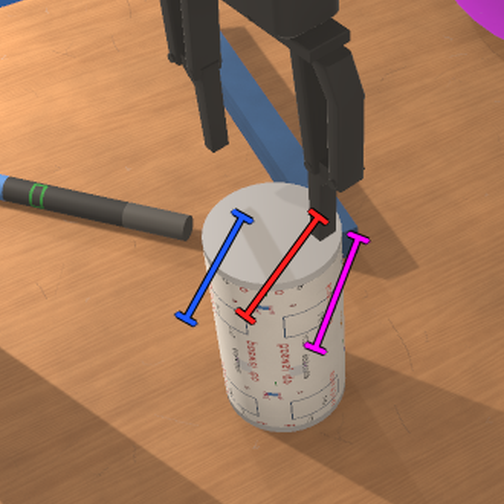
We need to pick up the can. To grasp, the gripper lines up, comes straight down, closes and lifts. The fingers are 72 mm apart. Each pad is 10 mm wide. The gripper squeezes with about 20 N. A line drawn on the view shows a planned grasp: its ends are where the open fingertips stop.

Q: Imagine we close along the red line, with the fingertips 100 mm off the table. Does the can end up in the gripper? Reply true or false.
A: true
